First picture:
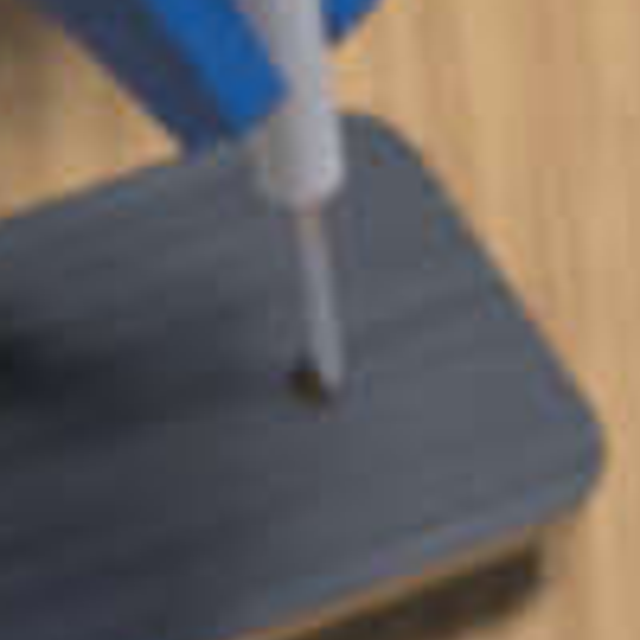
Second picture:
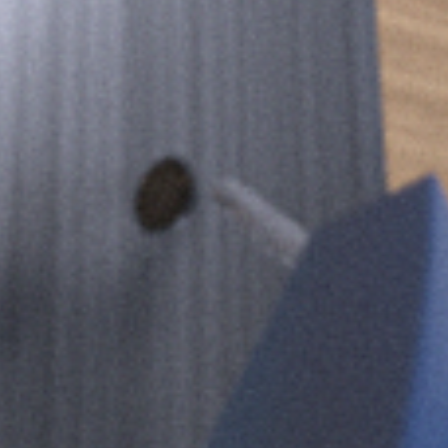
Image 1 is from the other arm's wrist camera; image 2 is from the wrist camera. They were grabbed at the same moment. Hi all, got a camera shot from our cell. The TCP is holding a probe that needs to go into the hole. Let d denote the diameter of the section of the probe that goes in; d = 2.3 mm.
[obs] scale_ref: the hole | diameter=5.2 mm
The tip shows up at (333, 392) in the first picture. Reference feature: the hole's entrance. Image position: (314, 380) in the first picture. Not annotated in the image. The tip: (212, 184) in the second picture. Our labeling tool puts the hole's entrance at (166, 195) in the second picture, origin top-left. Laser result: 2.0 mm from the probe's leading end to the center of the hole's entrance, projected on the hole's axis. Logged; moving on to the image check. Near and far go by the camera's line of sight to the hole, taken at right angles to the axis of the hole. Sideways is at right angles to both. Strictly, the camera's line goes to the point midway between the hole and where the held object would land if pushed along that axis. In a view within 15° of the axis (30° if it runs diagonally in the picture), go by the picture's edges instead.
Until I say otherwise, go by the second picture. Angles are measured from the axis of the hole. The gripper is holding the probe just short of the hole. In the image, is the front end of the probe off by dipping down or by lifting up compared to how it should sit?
up
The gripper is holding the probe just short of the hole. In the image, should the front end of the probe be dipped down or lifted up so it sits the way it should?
down
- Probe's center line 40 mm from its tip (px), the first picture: (282, 64)
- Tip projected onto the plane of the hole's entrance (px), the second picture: (202, 181)
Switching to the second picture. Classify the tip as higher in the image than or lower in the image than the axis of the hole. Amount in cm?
Higher, 0.15 cm
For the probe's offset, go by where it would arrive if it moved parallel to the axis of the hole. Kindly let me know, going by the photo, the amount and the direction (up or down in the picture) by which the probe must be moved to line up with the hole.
Down, 1.5 mm
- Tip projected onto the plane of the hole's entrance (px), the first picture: (331, 405)
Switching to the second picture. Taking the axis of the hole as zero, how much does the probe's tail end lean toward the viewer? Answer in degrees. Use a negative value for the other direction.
5
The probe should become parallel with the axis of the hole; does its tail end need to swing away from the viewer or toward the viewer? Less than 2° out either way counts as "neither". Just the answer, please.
Away
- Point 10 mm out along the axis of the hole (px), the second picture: (223, 208)
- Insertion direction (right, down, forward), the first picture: [0.01, 0.47, 0.88]
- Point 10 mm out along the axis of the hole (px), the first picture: (320, 311)
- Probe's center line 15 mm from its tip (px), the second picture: (280, 236)
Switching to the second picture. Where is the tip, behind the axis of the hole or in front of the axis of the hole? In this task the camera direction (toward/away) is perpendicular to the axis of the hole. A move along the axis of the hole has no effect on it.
Behind
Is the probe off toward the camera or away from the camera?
away from the camera
